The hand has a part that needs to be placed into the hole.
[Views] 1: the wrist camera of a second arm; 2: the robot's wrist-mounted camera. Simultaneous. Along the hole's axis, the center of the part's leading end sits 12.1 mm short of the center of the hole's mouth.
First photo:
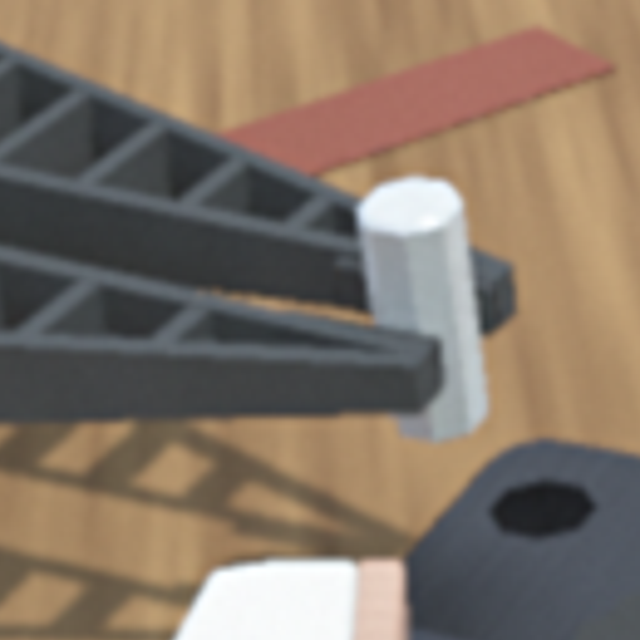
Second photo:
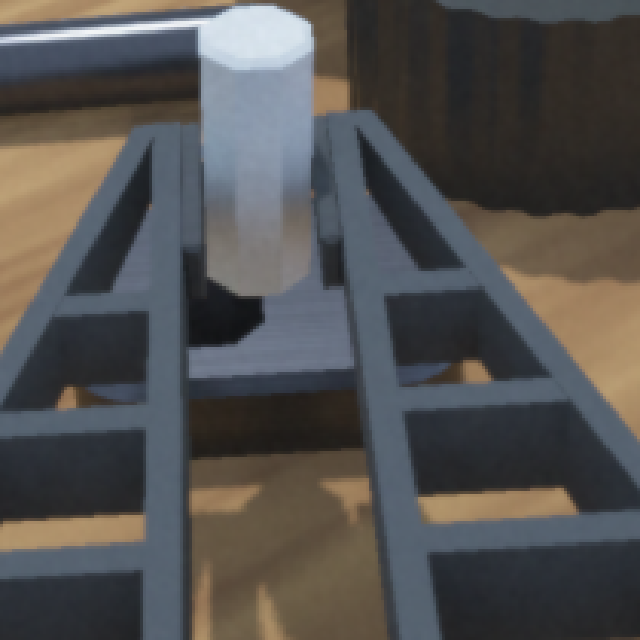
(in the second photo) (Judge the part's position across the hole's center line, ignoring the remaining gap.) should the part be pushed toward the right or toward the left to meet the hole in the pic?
toward the left
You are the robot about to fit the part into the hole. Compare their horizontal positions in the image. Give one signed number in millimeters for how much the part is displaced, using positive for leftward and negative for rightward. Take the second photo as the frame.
-4.8 mm
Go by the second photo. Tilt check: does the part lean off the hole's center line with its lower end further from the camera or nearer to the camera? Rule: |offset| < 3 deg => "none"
none
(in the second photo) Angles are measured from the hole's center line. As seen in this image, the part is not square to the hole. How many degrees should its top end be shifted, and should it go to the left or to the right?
3 degrees, to the left
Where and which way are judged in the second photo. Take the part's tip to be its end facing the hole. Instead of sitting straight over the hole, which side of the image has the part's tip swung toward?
Left
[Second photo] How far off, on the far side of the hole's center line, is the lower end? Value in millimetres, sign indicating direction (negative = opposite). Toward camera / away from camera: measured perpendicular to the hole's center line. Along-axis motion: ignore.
-8.2
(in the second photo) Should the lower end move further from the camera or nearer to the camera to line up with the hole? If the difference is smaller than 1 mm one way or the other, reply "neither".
Further
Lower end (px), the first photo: (439, 419)
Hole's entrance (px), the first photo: (542, 509)
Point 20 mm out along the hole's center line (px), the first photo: (527, 339)
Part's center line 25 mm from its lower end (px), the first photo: (408, 201)
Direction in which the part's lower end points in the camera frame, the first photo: [0.10, 0.83, 0.55]
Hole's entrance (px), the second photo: (210, 310)
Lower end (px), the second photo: (257, 266)
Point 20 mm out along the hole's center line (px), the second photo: (194, 147)
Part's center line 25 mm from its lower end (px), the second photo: (255, 32)
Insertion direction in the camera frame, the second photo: [0.08, 0.82, 0.56]
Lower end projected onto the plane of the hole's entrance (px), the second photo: (264, 364)
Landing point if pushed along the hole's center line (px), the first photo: (450, 519)
